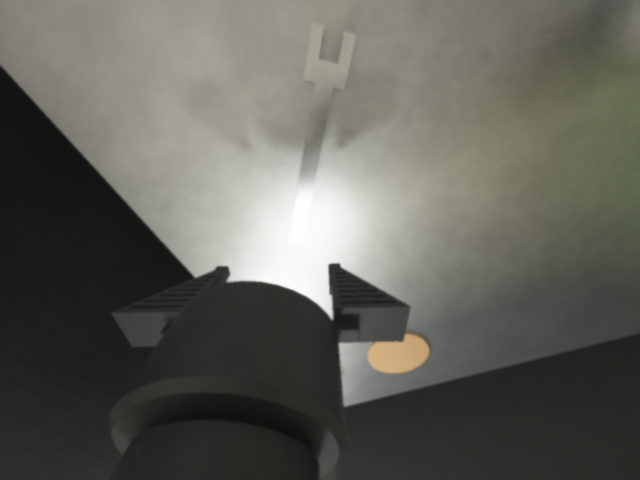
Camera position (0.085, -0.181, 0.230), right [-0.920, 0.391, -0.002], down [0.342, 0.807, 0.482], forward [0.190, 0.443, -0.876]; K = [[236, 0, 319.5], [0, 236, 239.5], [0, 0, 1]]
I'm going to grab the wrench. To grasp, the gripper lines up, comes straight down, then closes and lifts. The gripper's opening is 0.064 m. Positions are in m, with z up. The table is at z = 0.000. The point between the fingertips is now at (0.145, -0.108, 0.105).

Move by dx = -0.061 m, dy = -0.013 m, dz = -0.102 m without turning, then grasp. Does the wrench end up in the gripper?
No

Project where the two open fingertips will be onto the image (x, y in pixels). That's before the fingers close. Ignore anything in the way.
(311, 176) and (378, 174)
